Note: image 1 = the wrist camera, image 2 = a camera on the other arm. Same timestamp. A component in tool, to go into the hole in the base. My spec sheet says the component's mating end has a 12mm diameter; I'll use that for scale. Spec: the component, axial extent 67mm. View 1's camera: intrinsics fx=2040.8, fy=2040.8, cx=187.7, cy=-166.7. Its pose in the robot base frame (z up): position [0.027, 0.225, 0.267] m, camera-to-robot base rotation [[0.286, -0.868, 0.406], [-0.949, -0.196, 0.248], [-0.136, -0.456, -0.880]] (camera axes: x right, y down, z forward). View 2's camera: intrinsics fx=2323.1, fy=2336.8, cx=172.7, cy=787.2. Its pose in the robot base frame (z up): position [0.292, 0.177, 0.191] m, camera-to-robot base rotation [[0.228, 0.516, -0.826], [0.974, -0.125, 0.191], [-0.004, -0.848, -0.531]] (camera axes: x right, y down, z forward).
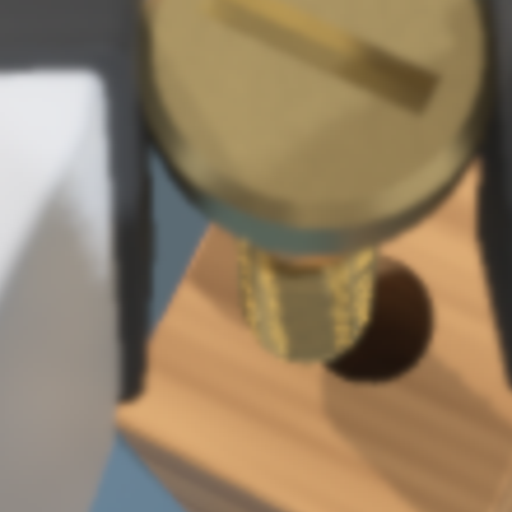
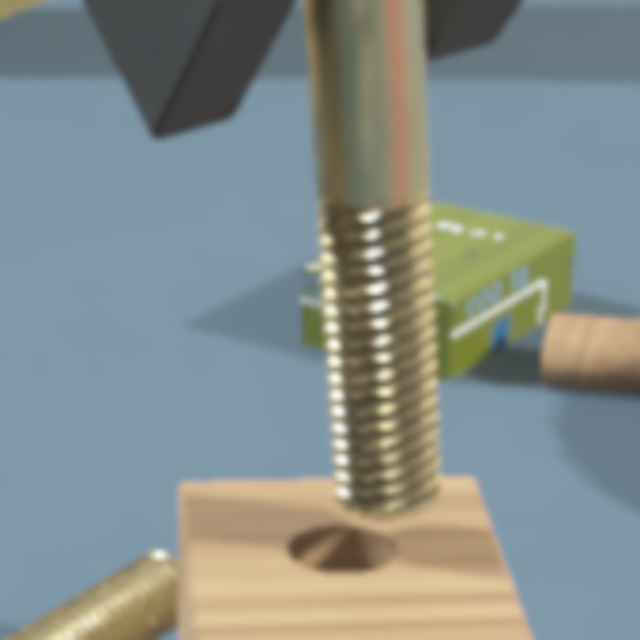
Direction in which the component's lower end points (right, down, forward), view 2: [0.10, 0.83, 0.55]

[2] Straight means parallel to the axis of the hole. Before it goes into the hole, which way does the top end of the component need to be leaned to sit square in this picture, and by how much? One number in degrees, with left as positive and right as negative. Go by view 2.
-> -5°
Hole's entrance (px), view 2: (342, 549)
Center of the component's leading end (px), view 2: (388, 497)
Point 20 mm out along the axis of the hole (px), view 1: (355, 259)

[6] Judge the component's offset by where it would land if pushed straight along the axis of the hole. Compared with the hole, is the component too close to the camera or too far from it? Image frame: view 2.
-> Too far
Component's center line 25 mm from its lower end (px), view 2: (377, 282)
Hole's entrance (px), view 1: (368, 318)
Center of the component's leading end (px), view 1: (304, 300)
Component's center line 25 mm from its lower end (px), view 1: (308, 227)
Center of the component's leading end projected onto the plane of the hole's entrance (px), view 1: (309, 314)
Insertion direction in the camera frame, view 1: [0.14, 0.46, 0.88]

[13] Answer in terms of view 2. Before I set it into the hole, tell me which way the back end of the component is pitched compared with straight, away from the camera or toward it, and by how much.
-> Toward the camera by 2°

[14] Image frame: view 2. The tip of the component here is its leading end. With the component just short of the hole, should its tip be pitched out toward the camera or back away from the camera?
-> Out toward the camera
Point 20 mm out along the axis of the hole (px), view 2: (348, 379)
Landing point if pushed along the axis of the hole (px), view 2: (386, 539)

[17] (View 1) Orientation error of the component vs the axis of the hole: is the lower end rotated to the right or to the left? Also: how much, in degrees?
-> 6 degrees left

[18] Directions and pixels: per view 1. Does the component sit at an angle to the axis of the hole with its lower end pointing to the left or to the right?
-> Left

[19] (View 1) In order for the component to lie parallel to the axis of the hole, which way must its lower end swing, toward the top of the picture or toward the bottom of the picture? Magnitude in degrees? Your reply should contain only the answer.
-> 1 degree down

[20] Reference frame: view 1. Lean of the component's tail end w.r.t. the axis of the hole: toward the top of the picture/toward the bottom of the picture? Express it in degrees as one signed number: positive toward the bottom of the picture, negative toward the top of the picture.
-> +1
